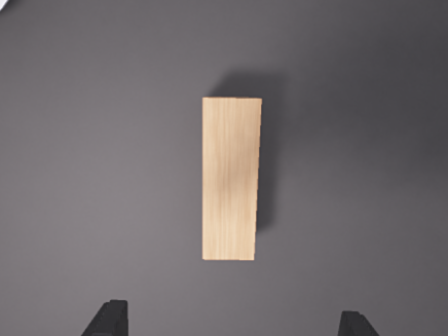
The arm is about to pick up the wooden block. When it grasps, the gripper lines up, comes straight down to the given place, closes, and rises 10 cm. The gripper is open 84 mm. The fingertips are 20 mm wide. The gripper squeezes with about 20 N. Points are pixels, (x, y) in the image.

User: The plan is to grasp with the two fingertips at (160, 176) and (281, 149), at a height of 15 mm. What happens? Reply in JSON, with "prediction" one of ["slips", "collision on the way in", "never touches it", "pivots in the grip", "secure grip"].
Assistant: {"prediction": "secure grip"}
